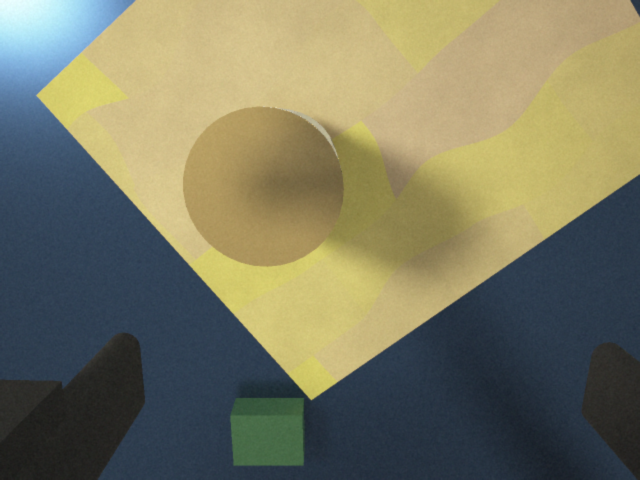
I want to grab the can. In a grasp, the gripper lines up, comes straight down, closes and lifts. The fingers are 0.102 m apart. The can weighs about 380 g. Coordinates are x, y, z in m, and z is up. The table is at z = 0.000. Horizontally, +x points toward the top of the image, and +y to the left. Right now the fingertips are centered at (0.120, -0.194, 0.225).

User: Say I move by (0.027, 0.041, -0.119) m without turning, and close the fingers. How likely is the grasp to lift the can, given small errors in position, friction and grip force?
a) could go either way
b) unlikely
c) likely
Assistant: a

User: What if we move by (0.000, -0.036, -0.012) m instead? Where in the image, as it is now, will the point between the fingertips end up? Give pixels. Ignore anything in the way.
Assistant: (499, 349)

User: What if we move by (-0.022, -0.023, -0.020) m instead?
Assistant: (436, 405)
